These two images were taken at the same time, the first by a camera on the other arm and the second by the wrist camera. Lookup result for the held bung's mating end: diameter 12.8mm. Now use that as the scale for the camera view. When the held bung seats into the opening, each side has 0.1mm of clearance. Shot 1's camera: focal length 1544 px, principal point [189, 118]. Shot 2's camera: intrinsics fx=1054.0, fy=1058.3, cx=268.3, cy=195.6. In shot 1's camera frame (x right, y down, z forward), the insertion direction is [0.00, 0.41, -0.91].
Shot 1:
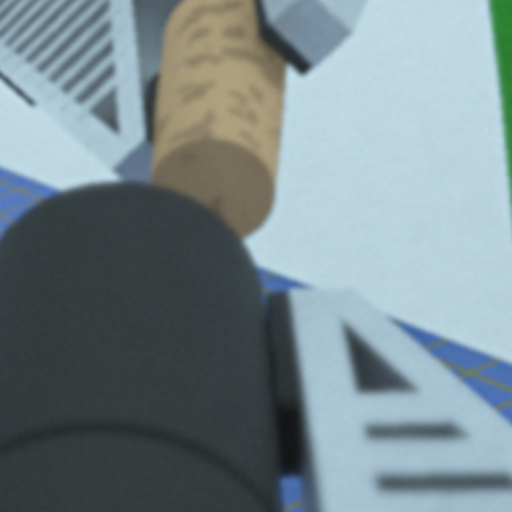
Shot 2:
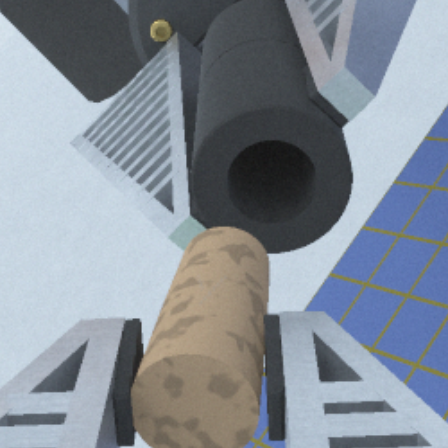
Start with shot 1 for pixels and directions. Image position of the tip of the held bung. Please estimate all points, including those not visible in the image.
[212, 192]
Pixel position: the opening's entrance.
[121, 305]
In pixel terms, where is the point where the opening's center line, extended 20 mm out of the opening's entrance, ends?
[129, 193]
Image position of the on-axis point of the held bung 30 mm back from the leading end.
[225, 48]
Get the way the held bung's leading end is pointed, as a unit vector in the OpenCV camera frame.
[-0.06, 0.48, -0.88]
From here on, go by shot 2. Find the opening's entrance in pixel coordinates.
[272, 182]
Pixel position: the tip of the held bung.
[226, 266]
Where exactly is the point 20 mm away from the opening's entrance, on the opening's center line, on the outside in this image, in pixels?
[277, 246]
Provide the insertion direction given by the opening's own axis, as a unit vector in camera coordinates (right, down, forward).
[-0.03, -0.41, 0.91]
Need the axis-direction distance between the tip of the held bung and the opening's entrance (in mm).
16.9 mm
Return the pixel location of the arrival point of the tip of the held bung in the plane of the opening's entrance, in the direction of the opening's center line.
[226, 211]
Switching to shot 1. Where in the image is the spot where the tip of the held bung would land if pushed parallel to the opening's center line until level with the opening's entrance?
[216, 287]
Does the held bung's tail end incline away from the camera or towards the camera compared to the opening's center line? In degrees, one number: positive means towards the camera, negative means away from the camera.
4
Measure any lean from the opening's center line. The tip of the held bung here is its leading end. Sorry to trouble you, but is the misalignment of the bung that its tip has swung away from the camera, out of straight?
Yes
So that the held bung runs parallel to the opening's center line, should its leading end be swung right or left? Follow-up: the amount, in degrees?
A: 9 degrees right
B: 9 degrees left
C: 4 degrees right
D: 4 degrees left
C
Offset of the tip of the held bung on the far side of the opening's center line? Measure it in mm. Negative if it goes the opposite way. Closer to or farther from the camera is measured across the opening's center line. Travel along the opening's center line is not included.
-1.8
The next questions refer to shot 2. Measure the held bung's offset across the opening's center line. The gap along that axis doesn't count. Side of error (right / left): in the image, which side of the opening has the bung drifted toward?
Left
